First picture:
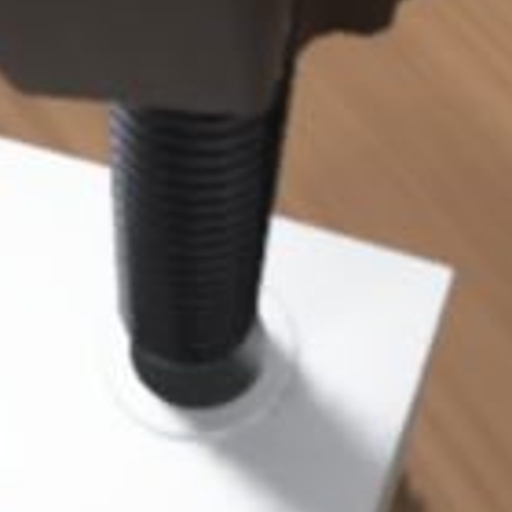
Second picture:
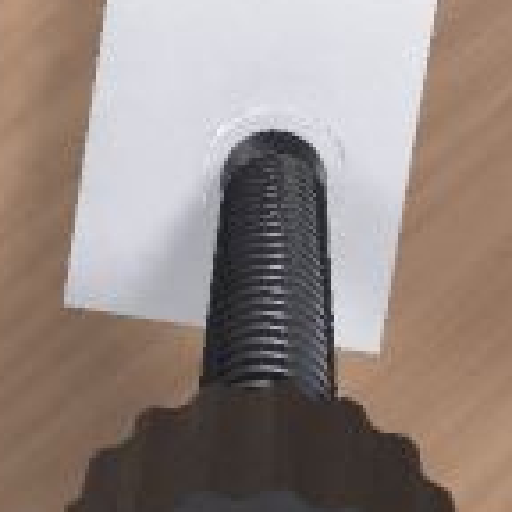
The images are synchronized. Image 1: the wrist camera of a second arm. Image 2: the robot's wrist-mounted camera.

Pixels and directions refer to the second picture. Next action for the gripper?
Tilt the gripped screw's tail end 4° toward the viewer, pivoting on its tip. Shift the gripped screw 1 mm away from the viewer. Then slide it straight in.
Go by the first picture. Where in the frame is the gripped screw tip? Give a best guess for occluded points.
(187, 308)
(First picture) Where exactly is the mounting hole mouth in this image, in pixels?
(198, 345)
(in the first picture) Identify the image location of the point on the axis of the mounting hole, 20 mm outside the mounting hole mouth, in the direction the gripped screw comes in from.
(189, 259)
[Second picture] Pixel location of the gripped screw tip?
(274, 200)
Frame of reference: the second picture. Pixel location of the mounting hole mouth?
(274, 182)
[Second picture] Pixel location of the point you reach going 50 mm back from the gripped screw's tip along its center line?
(266, 422)
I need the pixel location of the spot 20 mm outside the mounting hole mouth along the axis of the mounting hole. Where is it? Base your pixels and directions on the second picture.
(273, 239)
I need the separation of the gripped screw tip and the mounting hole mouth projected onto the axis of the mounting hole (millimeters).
9 mm
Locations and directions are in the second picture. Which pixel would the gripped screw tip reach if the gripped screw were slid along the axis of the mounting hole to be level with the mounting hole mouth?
(274, 177)
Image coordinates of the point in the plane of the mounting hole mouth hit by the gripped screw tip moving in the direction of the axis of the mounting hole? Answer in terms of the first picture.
(191, 343)
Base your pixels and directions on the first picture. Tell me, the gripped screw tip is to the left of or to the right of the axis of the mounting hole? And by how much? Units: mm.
Left, 1 mm
